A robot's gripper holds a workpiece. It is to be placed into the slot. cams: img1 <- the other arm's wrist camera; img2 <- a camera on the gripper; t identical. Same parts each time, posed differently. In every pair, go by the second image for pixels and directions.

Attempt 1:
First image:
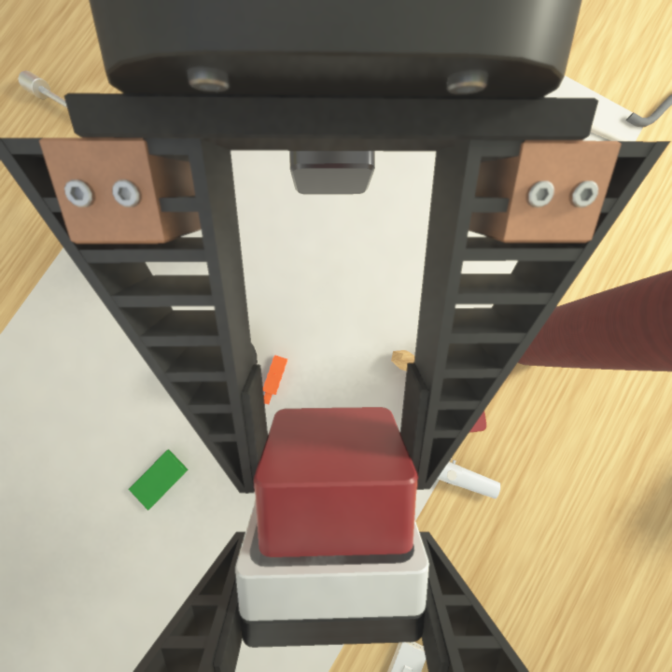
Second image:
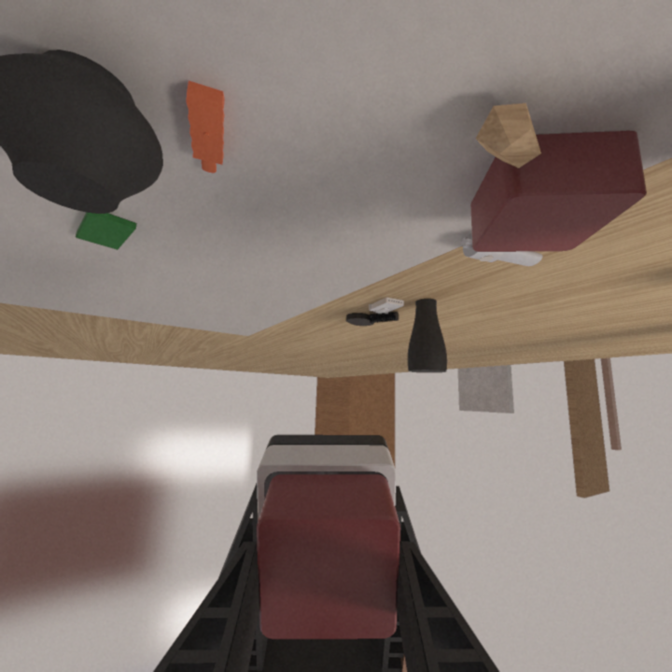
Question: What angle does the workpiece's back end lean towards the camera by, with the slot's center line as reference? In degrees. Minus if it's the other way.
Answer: 0

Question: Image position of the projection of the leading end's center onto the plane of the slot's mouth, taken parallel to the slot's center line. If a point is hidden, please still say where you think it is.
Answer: [329, 526]

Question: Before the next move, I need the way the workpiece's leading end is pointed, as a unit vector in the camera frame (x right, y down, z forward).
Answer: [-0.01, -0.15, 0.99]

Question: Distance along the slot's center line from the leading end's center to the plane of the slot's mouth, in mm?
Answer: 0.2 mm

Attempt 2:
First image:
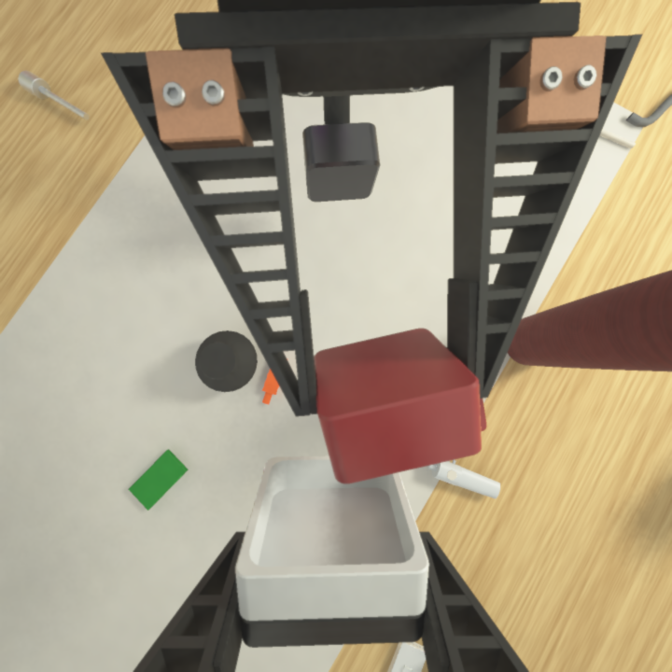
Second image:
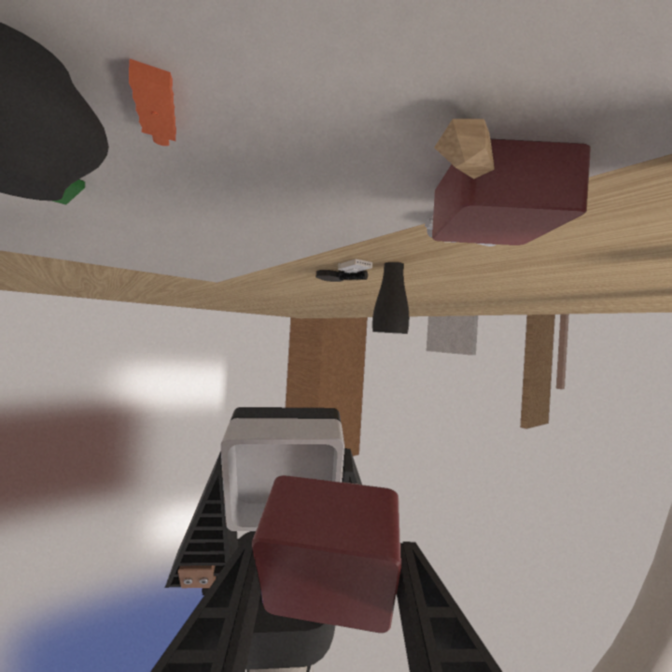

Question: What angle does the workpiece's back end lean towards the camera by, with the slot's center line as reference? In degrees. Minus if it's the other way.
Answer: -8

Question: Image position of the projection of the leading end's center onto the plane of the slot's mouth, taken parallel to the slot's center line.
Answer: [331, 473]

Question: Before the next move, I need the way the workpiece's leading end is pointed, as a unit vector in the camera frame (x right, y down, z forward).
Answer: [0.14, -0.46, 0.88]

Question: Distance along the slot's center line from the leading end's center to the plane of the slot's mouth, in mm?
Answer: 22.7 mm
